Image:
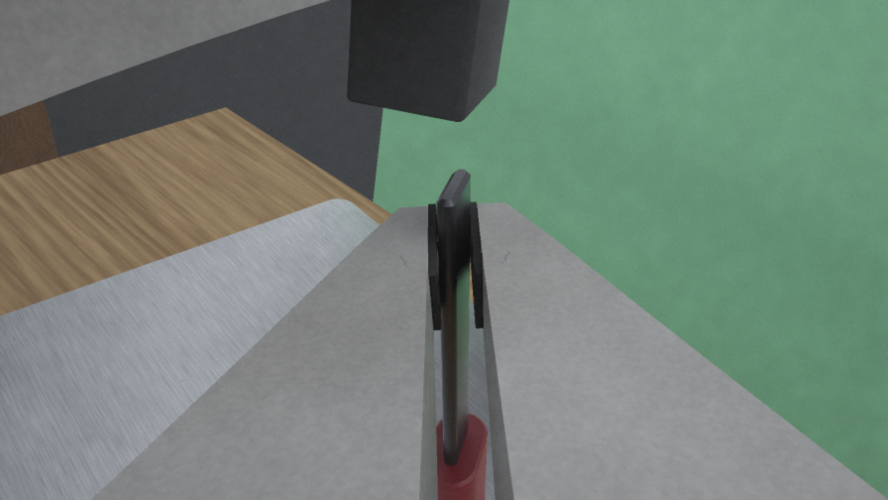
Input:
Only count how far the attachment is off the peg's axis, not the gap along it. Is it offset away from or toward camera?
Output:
Away
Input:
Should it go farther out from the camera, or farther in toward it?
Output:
Farther in toward the camera, 1.8 mm.
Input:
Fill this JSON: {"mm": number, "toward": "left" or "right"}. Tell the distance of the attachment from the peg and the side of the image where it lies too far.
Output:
{"mm": 3.3, "toward": "left"}
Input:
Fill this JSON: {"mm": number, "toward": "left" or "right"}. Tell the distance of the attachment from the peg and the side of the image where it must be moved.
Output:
{"mm": 3.3, "toward": "right"}
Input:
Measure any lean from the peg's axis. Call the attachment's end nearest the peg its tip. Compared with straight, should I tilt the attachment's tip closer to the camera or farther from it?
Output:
Farther from the camera.
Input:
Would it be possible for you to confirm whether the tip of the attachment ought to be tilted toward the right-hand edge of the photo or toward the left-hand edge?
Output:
It ought to be tilted toward the right-hand edge.
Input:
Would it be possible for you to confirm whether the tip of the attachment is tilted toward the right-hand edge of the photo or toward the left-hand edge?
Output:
It is tilted toward the left-hand edge.
